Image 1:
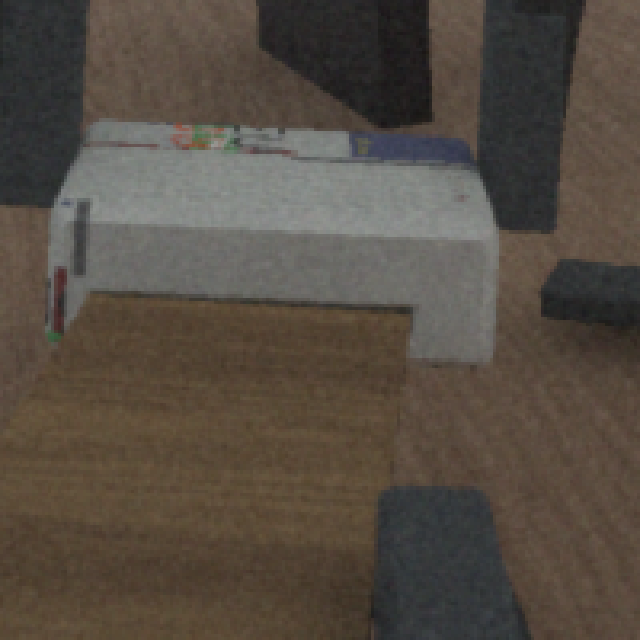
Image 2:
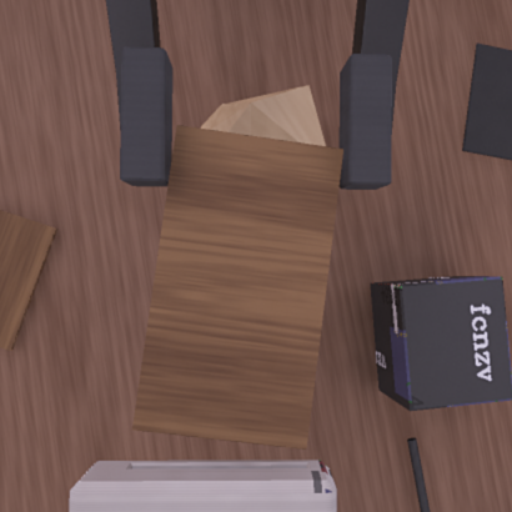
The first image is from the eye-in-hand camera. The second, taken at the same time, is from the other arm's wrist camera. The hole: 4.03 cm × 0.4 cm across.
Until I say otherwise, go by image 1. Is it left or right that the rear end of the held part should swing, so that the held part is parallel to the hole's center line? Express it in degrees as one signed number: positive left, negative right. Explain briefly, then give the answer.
Tip at [248, 314]
50 mm back along its center line: [162, 544]
If it were straight, that would be at [230, 548]
The difference has a component of 67.7 px left
At about 11.11 px/mm, that's 67.7 / 11.11 = 6.1 mm
Its rear end leans asin(6.1 / 50) = 7° that way, so its tip points right
Final answer: -7
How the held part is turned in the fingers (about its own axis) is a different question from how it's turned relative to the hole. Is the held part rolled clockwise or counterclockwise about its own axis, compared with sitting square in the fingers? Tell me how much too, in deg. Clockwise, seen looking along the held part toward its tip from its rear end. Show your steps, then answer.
Across its tip, its midline runs from [89, 304] to [410, 324]
Square in the fingers, that would run from [89, 304] to [410, 324]
So it's rolled about 0°
Final answer: 0°
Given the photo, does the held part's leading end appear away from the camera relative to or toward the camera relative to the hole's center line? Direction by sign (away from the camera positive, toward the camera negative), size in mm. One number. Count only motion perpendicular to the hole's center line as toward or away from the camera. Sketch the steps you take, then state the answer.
Image 1: tip at [248, 314], hole at [251, 317]
Image 2: tip at [220, 438], hole at [219, 465]
Let g be the gap along the axis, d the offset away from image 1's camera, and s the offset to the right in image 1
s ≈ -0.4 mm
In image 1 it looks -0.4 mm out along the axis: 0.4 g + 0.92 d = -0.4
In image 2 it looks 5.7 mm out along the axis: 0.96 g + 0.27 d + 0.02 s = 5.7
Solving: g = 6.9 mm, d = -3.4 mm
Final answer: -3.4
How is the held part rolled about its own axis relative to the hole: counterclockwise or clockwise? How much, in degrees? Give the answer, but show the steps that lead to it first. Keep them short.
Across its tip, its midline runs from [89, 304] to [410, 324]
Matched to the hole, that would run from [89, 298] to [410, 330]
So it's rolled about 2° counterclockwise
Final answer: Counterclockwise, 2°
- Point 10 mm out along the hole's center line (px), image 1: [248, 353]
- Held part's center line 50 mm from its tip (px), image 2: [249, 219]
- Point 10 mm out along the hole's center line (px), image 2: [220, 420]
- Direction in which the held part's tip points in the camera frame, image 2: [-0.13, 0.99, -0.09]
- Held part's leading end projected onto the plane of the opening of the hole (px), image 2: [219, 469]
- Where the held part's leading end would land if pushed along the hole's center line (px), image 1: [250, 291]
